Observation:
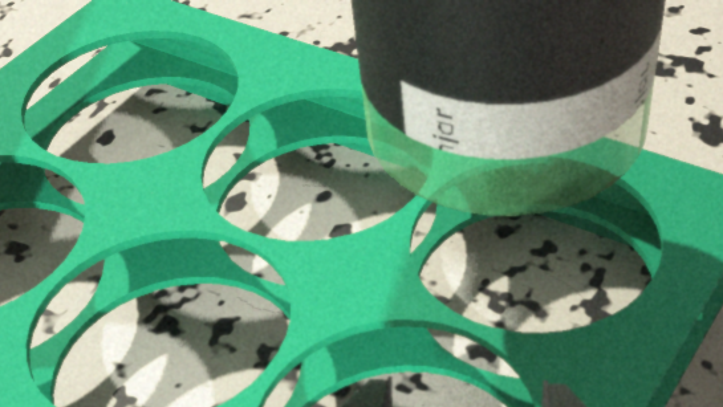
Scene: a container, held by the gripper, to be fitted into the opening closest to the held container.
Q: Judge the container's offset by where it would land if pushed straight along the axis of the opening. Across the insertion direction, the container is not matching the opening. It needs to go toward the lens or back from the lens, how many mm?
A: Back from the lens, 3.7 mm.

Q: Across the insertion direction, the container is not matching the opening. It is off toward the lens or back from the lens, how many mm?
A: Toward the lens, 3.7 mm.

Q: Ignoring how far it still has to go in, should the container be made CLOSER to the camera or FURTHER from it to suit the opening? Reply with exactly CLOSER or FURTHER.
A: FURTHER

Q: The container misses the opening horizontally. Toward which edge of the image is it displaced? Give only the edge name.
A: left

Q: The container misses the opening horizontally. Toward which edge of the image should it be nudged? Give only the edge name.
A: right
